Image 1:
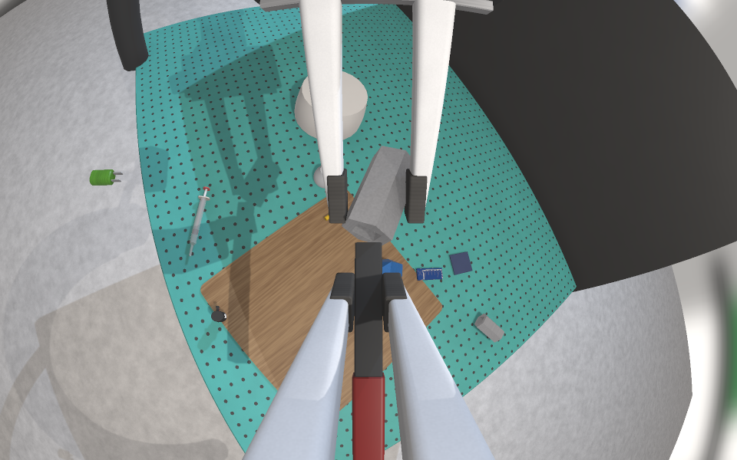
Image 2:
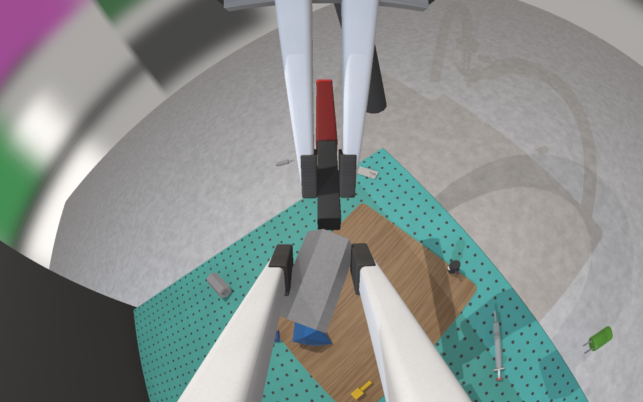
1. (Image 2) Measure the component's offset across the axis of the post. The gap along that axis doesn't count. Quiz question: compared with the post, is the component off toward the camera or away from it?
Away from it
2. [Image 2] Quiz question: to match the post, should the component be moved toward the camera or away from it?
Toward it
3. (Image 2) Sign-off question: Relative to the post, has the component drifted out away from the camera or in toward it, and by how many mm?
Out away from the camera, 4.8 mm
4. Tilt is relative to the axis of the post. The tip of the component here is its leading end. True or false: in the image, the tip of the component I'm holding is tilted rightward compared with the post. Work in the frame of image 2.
True
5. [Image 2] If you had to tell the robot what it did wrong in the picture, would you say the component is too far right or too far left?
I'd say it's too far right.
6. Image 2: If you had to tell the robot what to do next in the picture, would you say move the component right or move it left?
I'd say move it left.
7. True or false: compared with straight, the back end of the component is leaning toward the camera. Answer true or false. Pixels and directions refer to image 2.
false
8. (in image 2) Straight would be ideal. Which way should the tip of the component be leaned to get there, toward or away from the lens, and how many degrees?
Away from the lens, 6°
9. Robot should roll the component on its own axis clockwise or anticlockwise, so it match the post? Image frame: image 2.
clockwise
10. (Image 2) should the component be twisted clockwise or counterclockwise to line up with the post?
clockwise
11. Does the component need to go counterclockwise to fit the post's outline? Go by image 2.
No
